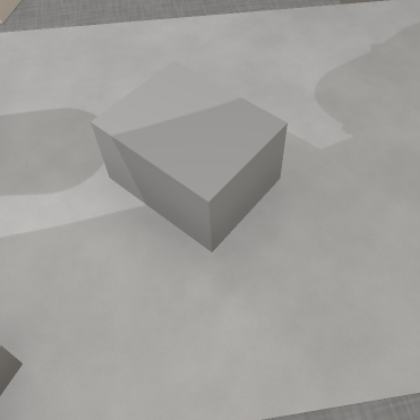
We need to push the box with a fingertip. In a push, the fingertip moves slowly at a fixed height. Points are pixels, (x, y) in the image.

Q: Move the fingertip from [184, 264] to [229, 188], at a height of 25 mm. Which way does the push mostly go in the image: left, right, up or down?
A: up

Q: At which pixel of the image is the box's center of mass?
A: [192, 152]

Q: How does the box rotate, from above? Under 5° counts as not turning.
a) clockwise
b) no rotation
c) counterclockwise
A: c
